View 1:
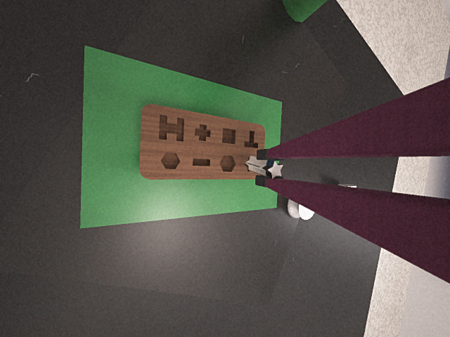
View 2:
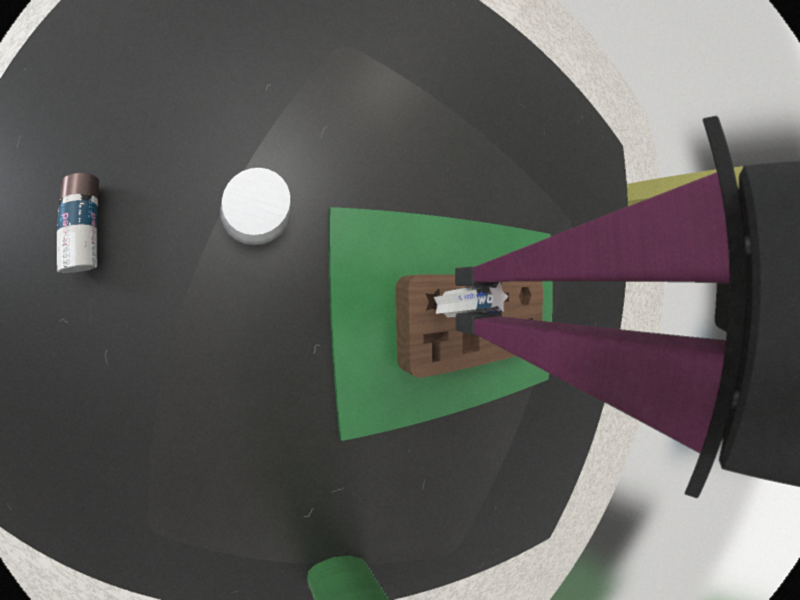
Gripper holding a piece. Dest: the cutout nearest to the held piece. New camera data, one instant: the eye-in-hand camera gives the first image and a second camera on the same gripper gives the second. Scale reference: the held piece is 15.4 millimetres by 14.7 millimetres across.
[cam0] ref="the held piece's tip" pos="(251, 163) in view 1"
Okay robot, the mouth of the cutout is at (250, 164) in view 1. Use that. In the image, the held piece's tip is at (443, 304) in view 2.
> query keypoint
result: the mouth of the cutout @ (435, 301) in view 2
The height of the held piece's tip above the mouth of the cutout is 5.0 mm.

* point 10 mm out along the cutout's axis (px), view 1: (256, 164)
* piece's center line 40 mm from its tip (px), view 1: (274, 169)
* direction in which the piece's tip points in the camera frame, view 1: [-0.33, -0.17, 0.93]
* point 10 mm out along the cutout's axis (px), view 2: (445, 302)
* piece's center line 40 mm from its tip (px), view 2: (495, 297)
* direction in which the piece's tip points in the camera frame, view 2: [-0.54, 0.10, 0.84]
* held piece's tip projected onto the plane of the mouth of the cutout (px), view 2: (438, 304)
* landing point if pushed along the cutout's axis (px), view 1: (248, 162)
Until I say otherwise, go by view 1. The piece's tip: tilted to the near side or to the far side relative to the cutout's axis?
far side
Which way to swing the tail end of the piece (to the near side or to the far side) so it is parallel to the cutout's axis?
far side
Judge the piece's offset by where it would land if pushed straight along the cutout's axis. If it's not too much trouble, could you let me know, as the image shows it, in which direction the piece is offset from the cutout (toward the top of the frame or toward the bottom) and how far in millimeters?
Toward the top of the frame, 1.9 mm
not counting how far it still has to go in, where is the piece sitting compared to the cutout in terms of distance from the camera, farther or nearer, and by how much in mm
nearer, 2.1 mm
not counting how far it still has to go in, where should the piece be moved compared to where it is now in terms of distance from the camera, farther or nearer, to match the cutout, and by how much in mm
farther, 2.1 mm
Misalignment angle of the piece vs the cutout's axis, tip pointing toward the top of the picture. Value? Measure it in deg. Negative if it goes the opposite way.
+8
